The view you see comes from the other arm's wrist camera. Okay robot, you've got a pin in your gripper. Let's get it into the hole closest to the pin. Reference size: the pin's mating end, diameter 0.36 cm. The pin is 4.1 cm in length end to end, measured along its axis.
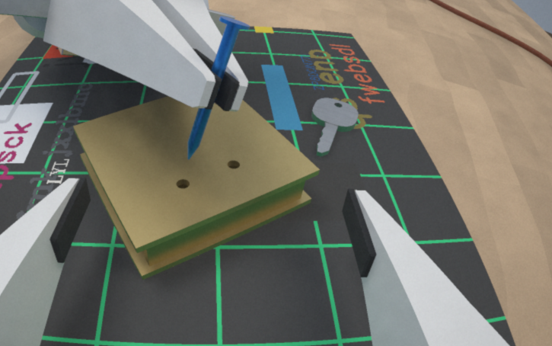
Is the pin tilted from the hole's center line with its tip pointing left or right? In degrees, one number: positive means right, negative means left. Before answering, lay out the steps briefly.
Tip at (188, 159)
30 mm back along its center line: (221, 61)
If it were straight, that would be at (186, 66)
The difference has a component of 35.7 px right
At about 3.99 px/mm, that's 35.7 / 3.99 = 8.9 mm
Its rear end leans asin(8.9 / 30) = 17° that way, so its tip points left
Answer: -17

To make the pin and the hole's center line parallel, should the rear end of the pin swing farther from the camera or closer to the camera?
closer

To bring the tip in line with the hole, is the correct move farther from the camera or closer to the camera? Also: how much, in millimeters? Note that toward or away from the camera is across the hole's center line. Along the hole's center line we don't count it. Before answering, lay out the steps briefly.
Tip at (188, 159), hole at (182, 183)
Gap along the axis ≈ 12.1 mm
Pushed straight in, it lands at (189, 188)
Its miss has a component of 4.9 px closer to the camera
Scale that way ≈ 2.28 px/mm
Offset = 4.9 / 2.28 = 2.1 mm
Answer: 2.1 mm farther

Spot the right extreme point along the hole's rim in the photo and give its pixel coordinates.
(189, 183)

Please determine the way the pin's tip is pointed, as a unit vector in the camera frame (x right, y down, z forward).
[-0.30, 0.81, 0.50]

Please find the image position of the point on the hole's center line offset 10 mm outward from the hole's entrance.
(181, 159)
